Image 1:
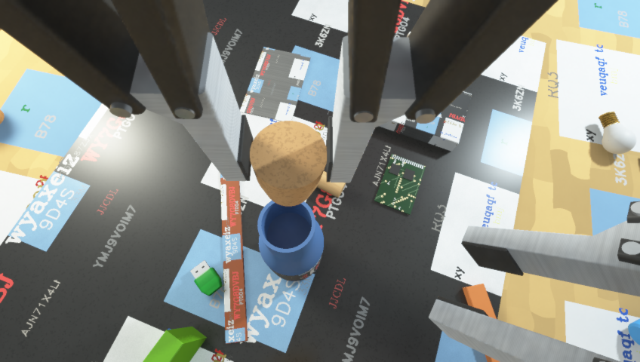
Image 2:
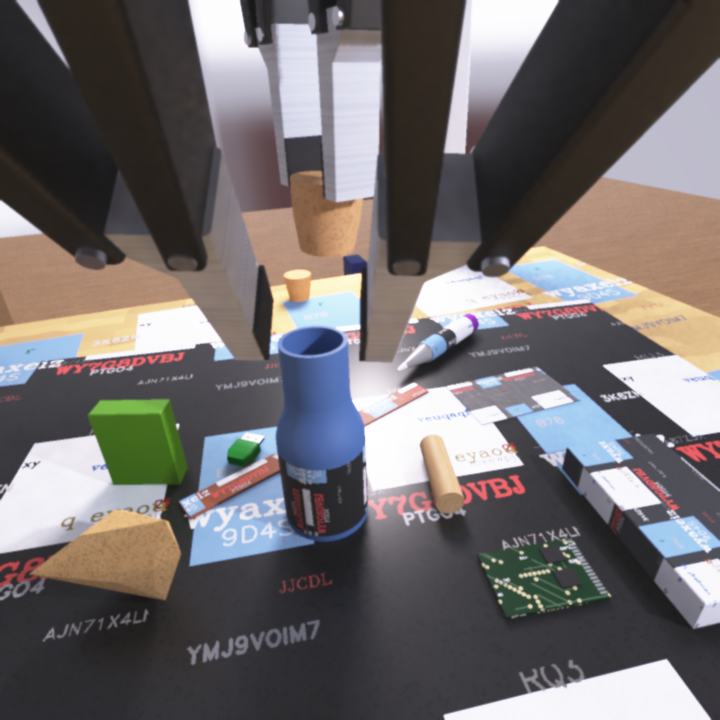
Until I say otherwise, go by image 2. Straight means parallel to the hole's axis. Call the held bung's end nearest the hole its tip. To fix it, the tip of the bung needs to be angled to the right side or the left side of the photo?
It needs to be angled to the right side.
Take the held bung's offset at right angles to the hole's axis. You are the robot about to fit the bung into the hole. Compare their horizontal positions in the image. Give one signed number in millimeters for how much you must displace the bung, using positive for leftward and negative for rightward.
+9.5 mm
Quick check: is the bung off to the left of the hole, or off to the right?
It's off to the right.
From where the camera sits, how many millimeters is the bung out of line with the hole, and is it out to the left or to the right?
9.5 mm, to the right
